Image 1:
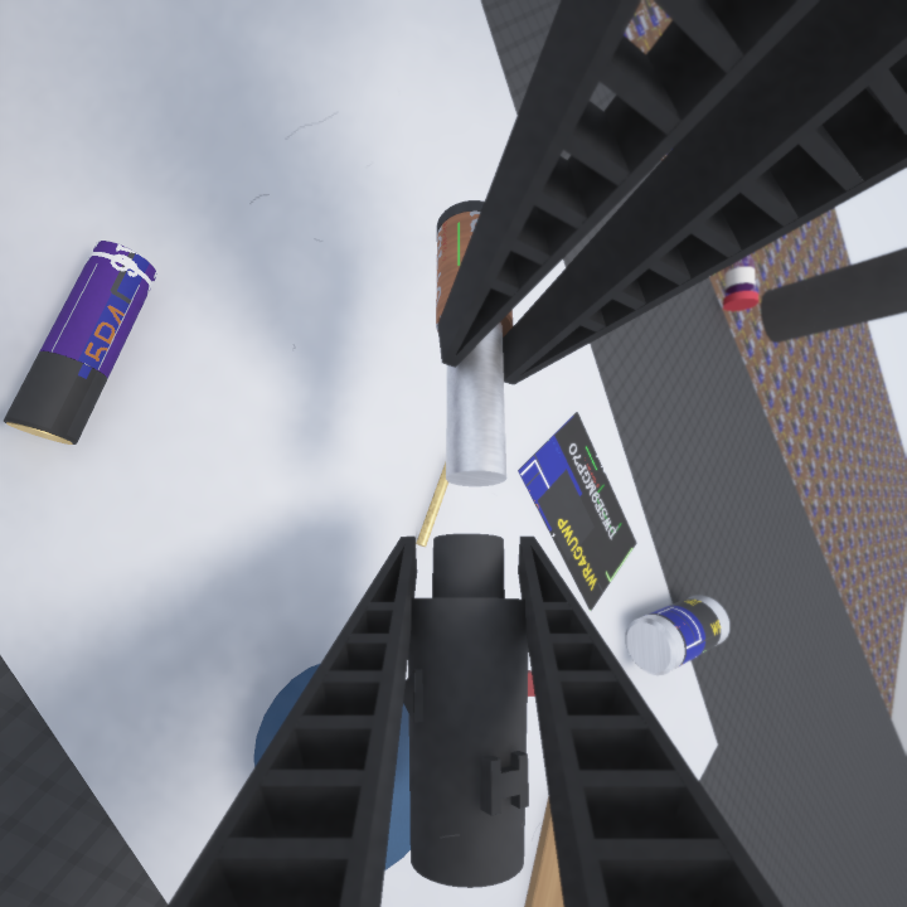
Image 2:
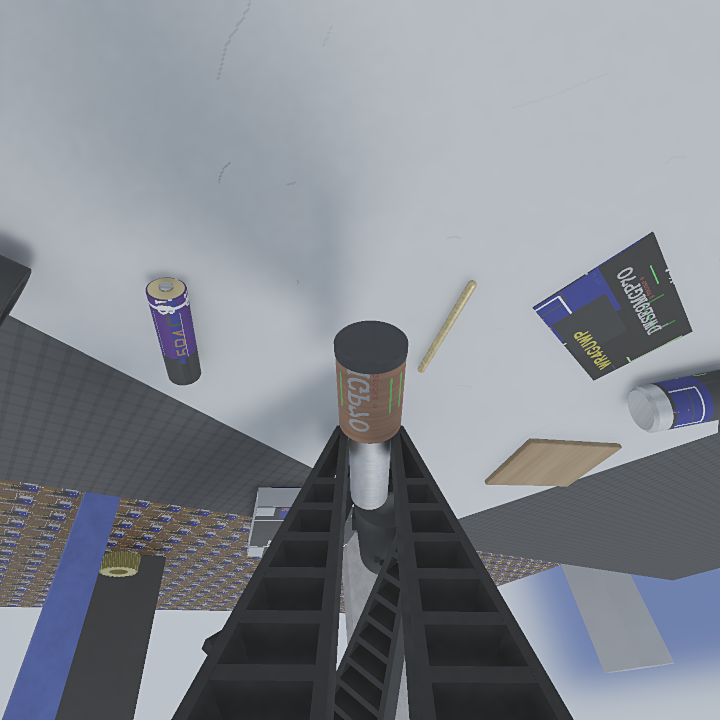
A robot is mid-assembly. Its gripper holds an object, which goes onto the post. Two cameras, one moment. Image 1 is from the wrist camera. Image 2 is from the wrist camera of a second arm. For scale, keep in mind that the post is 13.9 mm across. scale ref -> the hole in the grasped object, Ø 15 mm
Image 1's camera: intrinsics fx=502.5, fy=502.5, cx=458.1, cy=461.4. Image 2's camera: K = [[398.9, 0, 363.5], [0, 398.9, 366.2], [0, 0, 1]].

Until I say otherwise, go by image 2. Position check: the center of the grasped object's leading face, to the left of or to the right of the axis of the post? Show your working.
Leading end at [387, 476], post at [369, 492]
Gap along the axis ≈ 10.9 mm
Pushed straight on, it lands at [388, 460]
Its miss has a component of 18.0 px to the right
Scale that way ≈ 2.56 px/mm
Offset = 18.0 / 2.56 = 7.0 mm
So: right
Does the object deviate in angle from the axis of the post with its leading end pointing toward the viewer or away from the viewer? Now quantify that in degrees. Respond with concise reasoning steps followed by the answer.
Leading end at [387, 476]
50 mm back along its center line: [383, 534]
If it were straight, that would be at [383, 536]
The difference has a component of 1.9 px away from the viewer
At about 1.9 px/mm, that's 1.9 / 1.9 = 1.0 mm
Its rear end leans asin(1.0 / 50) = 1° that way, so its leading end points toward the viewer
So: toward, 1°
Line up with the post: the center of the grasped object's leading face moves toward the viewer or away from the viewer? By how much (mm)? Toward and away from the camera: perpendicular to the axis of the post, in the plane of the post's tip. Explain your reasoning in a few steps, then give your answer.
Image 2: leading end at [387, 476], post at [369, 492]
Image 1: leading end at [468, 538], post at [476, 479]
Let g be the gap along the axis, d the offset away from image 2's camera, and s the offset to the right in image 2
s ≈ 7.0 mm
In image 2 it looks -6.7 mm out along the axis: 0.55 g - 0.84 d + 0.03 s = -6.7
In image 1 it looks 15.0 mm out along the axis: 0.96 g + 0.23 d + 0.14 s = 15.0
Solving: g = 10.9 mm, d = 15.4 mm
So: toward, 15.4 mm
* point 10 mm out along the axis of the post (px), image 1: [476, 522]
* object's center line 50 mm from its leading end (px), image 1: [467, 760]
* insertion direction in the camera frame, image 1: [0.00, -0.95, 0.30]
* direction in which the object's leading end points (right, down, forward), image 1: [0.01, -0.96, 0.28]
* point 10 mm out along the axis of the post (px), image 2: [369, 507]
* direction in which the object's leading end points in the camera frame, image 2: [0.00, -0.76, -0.65]
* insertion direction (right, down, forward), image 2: [0.00, -0.78, -0.63]
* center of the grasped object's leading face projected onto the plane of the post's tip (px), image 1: [468, 496]
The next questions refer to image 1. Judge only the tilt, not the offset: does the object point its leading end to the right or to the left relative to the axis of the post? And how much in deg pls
right, 1°
